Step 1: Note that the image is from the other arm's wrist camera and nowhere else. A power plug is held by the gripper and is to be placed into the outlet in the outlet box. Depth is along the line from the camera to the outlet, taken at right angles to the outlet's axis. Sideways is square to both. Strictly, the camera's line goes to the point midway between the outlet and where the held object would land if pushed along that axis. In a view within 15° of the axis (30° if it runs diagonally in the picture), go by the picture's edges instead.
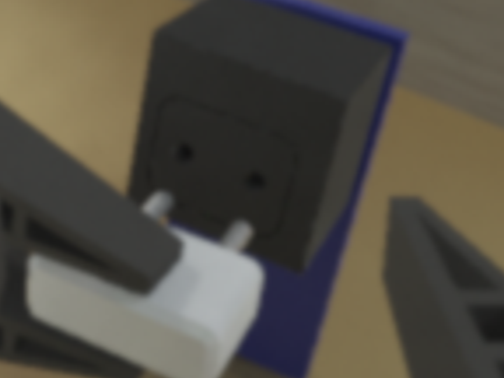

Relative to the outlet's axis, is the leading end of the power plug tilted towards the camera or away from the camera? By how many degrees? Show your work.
If it were straight, the power plug would be seen about 38° from end-on
It's seen about 42° from end-on
Its tail end leans 42 - 38 = 4° away from the camera, so its leading end points towards the camera
Final answer: towards, 4°
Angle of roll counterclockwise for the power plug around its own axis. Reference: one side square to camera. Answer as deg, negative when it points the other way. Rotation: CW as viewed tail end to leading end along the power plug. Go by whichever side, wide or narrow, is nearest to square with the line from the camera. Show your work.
Across its leading end, its midline runs from (156, 195) to (251, 232)
Square to the camera, that would run from (161, 180) to (244, 247)
So it's rolled about 23° counterclockwise
Final answer: 23
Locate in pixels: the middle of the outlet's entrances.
(218, 168)
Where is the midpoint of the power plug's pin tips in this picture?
(203, 213)
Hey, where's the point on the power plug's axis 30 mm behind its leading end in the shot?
(138, 297)
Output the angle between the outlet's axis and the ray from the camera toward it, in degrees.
35°
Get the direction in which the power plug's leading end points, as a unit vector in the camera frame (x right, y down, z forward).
[0.42, -0.41, 0.81]
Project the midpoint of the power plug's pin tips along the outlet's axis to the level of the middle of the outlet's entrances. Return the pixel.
(237, 176)
